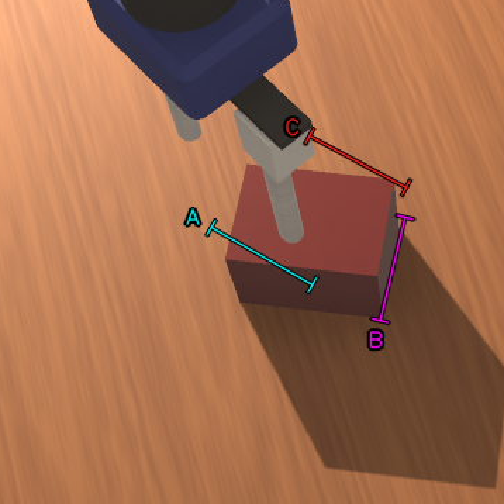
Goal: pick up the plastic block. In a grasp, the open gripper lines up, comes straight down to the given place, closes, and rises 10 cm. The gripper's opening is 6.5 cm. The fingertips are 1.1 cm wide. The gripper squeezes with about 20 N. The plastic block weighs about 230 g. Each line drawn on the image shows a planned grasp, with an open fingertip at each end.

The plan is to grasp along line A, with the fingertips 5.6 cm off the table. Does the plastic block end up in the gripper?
No.
